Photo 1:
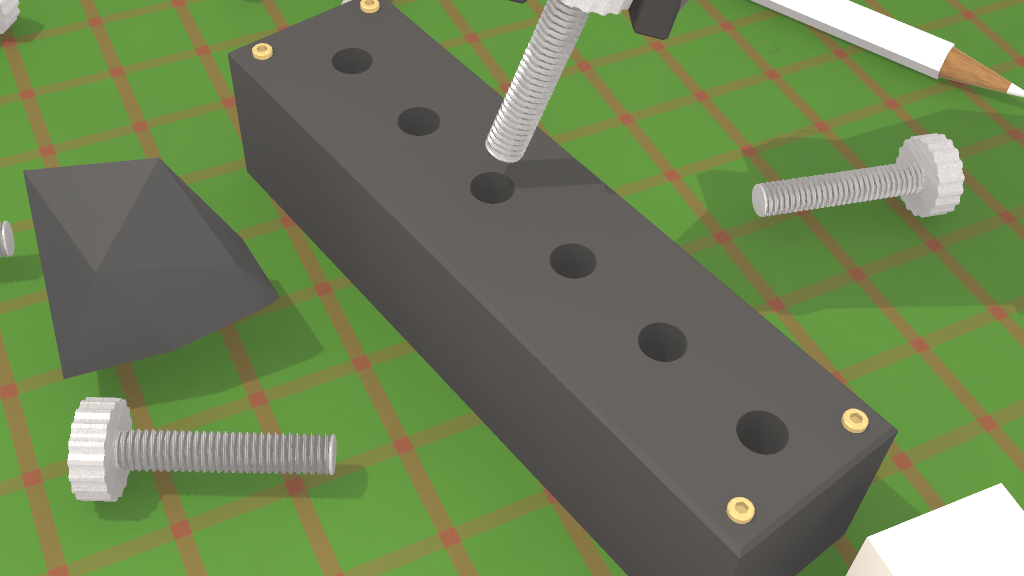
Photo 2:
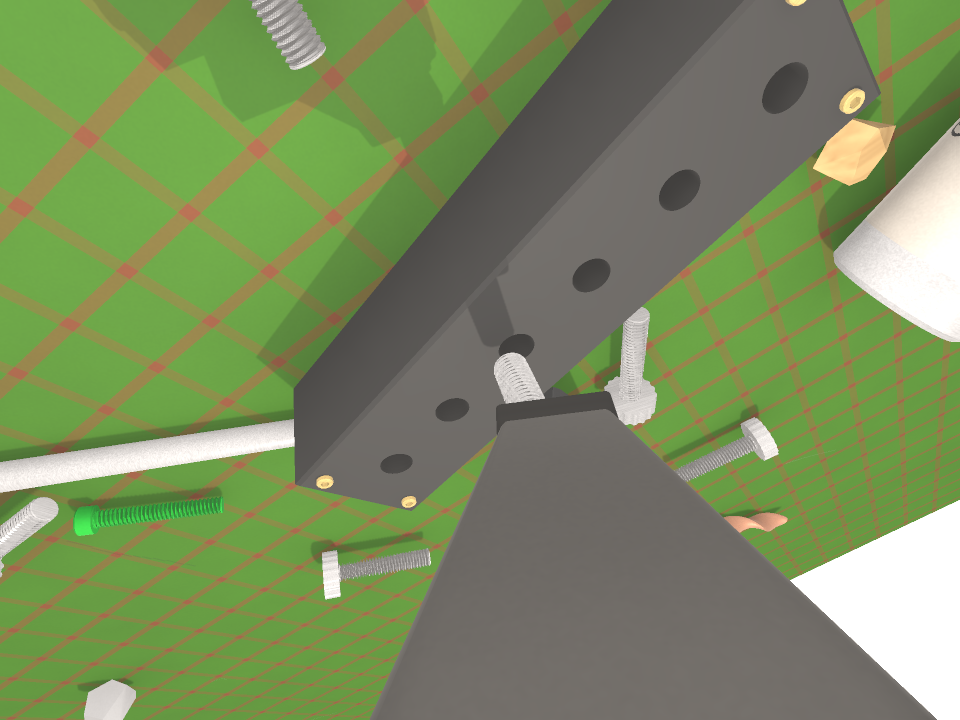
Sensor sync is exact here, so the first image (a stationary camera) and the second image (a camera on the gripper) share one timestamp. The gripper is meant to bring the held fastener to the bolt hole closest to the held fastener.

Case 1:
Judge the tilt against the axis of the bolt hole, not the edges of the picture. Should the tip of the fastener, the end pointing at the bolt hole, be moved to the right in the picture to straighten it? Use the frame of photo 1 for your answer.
Yes
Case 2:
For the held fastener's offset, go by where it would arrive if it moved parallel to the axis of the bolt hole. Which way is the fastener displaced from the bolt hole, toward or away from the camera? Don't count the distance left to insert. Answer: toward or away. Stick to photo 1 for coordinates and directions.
away
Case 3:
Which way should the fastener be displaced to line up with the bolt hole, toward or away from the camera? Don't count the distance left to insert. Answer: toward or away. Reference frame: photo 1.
toward
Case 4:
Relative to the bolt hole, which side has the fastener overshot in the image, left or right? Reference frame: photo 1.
Right
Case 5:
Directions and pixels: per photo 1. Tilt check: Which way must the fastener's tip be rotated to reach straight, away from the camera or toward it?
The tip must be rotated 3° away from the camera.
